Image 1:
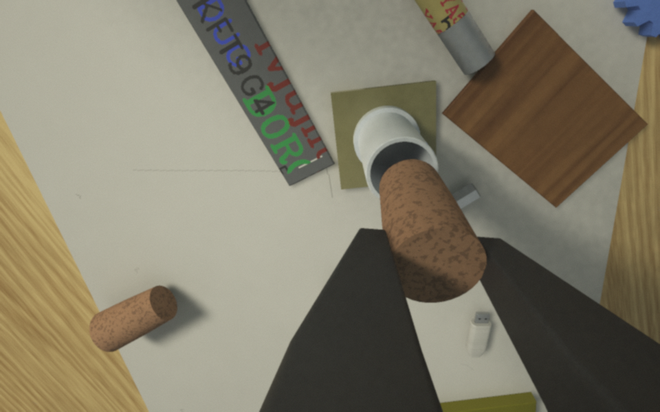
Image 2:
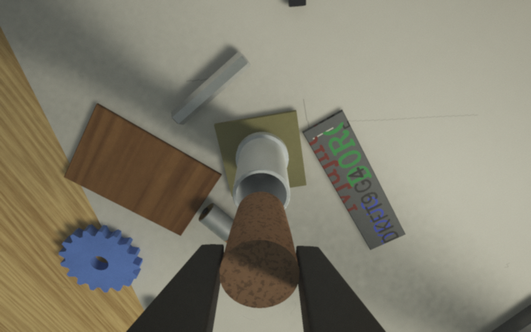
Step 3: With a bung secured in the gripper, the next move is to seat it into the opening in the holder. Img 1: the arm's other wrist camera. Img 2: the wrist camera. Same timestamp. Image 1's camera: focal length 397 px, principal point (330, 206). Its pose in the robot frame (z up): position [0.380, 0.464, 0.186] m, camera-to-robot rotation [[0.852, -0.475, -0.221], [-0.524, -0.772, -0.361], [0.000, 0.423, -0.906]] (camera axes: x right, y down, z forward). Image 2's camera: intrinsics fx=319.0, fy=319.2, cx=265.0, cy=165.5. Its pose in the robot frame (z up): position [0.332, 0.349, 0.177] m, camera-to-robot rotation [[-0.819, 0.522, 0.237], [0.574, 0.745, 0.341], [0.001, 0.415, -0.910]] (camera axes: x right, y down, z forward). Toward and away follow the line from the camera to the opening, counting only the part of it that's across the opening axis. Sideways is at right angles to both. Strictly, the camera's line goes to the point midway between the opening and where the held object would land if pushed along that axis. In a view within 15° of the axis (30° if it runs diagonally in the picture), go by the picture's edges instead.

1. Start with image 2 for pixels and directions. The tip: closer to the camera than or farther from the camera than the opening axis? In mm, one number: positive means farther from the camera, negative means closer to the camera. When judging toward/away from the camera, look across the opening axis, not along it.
0
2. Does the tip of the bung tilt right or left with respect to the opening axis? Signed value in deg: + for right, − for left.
0
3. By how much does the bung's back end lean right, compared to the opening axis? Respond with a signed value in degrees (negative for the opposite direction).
0
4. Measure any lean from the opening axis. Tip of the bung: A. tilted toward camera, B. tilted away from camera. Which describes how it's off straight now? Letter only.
B
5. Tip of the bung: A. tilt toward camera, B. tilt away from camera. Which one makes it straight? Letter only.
A
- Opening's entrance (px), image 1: (402, 172)
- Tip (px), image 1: (409, 186)
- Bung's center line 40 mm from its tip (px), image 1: (436, 266)
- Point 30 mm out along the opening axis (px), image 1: (418, 207)
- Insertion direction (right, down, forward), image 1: [0.00, -0.42, 0.91]
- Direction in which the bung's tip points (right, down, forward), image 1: [0.01, -0.53, 0.85]
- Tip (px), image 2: (261, 213)
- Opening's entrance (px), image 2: (261, 195)
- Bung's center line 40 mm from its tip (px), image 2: (259, 273)
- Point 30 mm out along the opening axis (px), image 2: (260, 235)
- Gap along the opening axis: 15 mm
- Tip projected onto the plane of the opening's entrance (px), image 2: (261, 196)
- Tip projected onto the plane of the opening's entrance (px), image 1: (402, 171)
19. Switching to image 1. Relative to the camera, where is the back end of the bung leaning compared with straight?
Away from the camera
